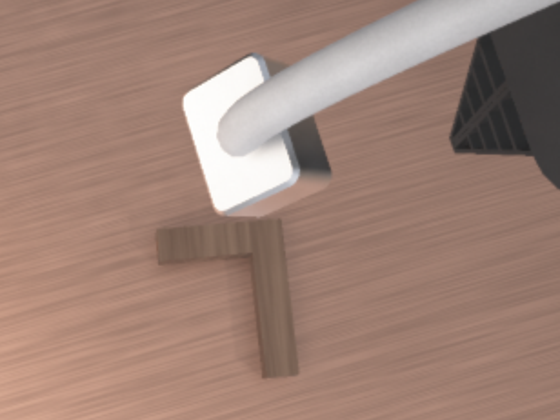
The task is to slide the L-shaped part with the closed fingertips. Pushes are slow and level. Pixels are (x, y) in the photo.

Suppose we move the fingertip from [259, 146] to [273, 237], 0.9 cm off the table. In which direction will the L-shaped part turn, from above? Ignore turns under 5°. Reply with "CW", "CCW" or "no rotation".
CW
